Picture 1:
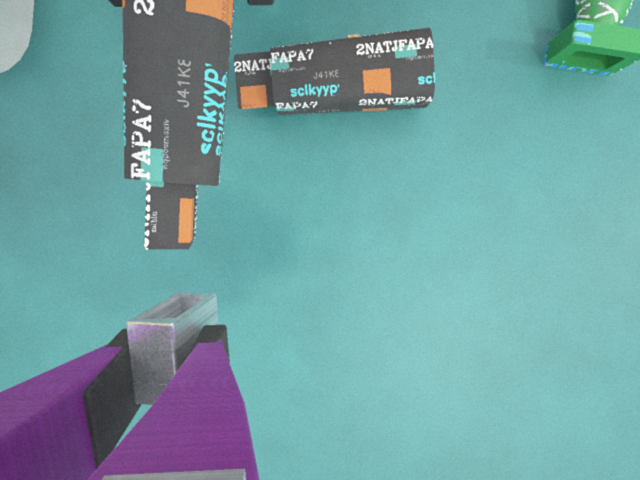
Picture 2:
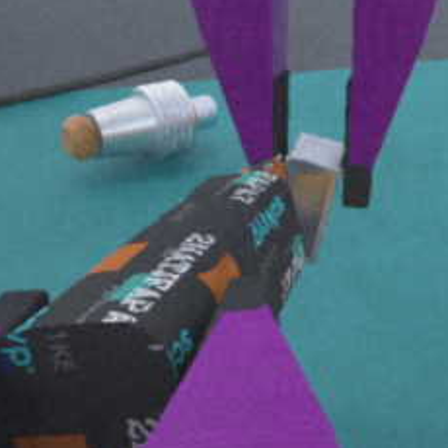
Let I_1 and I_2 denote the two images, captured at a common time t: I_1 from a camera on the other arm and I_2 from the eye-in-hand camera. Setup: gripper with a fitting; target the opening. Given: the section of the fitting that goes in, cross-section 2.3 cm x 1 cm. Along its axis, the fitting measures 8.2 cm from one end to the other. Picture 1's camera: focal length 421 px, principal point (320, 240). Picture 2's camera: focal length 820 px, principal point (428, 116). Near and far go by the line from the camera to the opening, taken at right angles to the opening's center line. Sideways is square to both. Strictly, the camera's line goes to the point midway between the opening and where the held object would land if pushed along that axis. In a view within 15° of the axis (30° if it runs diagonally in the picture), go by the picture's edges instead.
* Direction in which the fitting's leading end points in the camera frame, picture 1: [-0.09, 0.99, 0.14]
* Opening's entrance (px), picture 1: (175, 306)
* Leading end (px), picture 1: (173, 243)
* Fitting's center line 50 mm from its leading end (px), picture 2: (187, 307)
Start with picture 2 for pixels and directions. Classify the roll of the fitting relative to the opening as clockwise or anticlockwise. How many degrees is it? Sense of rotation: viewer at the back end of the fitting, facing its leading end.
Anticlockwise, 23°
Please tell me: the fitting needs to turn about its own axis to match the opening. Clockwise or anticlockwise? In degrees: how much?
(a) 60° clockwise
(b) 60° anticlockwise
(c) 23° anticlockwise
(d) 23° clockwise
d
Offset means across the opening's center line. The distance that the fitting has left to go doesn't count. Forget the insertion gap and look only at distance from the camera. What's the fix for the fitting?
Move it away from the camera.
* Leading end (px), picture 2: (271, 202)
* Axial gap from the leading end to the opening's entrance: 20.7 mm
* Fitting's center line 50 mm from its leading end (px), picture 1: (181, 44)
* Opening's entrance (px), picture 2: (301, 211)
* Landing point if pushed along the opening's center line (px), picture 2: (285, 175)
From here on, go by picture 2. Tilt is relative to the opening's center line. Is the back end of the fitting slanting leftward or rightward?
It slants leftward.
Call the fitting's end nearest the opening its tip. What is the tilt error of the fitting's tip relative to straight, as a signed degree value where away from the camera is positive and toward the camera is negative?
-4°
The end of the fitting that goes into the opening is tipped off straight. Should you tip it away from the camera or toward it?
away
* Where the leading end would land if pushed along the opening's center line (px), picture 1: (179, 317)
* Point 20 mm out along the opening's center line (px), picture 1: (169, 239)
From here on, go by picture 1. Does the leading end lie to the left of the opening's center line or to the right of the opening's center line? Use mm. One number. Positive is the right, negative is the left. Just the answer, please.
+0.9
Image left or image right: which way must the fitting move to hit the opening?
Image left
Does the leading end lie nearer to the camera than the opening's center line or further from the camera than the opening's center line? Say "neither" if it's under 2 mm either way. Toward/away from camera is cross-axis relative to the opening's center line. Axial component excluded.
Nearer
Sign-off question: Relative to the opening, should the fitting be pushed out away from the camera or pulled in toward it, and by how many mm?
Out away from the camera, 10.5 mm
